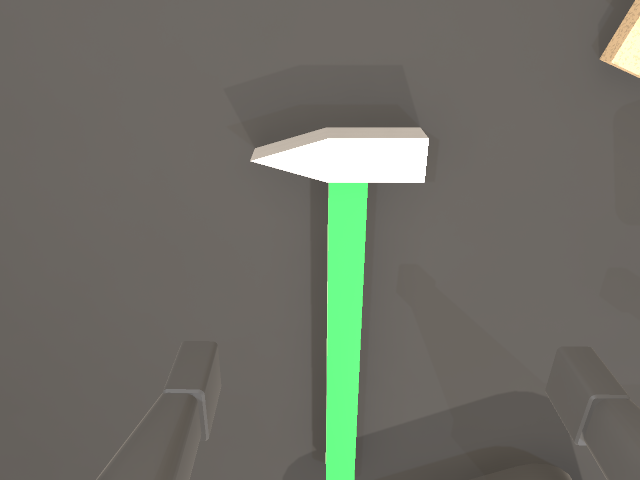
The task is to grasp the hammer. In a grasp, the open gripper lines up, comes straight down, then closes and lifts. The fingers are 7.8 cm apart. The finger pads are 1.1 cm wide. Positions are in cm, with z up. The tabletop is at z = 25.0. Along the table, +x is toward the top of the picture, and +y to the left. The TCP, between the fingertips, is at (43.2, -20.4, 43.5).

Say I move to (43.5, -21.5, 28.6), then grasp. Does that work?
No
